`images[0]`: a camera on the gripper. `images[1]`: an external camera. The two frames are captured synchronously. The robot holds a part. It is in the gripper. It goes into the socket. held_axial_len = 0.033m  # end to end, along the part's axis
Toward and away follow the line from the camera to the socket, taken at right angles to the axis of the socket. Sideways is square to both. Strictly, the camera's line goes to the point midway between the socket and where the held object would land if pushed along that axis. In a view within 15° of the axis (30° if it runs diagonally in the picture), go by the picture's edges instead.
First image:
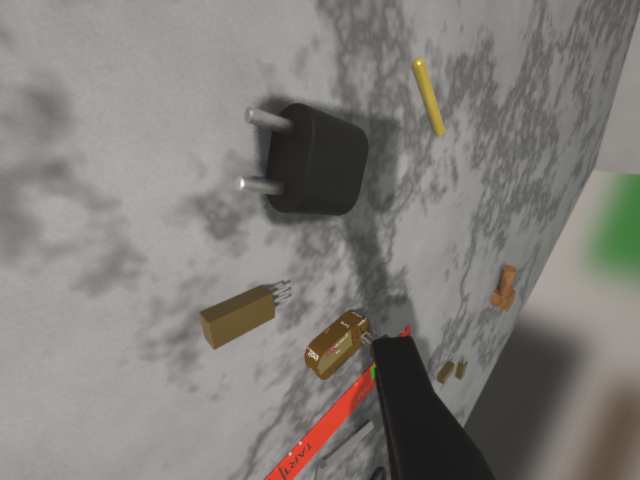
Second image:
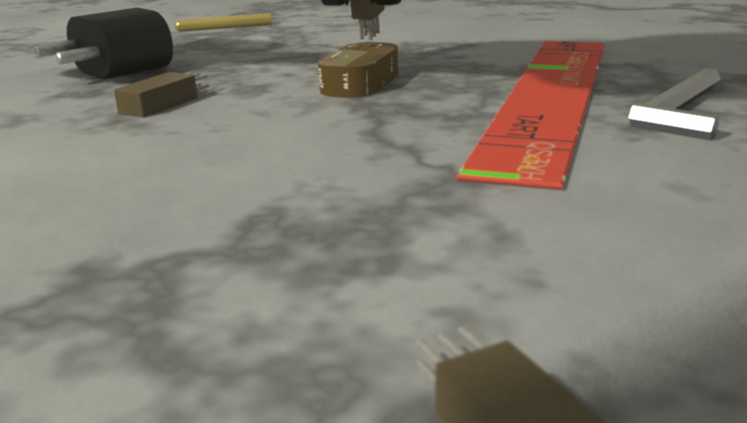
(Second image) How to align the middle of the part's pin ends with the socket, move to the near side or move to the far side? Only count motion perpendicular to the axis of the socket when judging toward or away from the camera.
near side
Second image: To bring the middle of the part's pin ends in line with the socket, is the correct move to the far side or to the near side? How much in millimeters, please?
3 mm to the near side
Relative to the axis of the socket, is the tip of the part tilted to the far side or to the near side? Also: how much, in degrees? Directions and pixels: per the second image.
8 deg to the far side
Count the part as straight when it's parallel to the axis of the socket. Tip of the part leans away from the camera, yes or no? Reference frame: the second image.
Yes
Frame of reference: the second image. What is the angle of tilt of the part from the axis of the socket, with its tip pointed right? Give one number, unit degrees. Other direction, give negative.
2
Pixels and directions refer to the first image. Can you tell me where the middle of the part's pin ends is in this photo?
(367,335)
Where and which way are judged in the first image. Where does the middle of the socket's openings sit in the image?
(357,334)
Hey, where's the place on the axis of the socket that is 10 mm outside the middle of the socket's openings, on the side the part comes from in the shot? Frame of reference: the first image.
(372,344)
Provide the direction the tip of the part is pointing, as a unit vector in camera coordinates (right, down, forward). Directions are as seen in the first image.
[-0.56, -0.37, 0.75]
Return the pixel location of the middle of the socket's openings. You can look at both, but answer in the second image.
(364,47)
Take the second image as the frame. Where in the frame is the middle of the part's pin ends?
(370,35)
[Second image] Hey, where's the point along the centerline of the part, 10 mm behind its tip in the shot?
(368,8)
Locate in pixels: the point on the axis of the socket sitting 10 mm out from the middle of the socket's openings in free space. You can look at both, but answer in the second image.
(363,19)
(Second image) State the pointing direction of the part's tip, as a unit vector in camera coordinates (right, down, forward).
[0.07, 0.84, 0.53]
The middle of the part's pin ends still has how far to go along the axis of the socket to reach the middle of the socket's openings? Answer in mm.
4 mm
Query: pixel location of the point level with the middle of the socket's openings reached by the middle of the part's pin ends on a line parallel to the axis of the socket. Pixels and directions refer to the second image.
(370,45)
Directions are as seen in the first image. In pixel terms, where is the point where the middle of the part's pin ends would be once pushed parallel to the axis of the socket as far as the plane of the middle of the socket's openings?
(362,331)
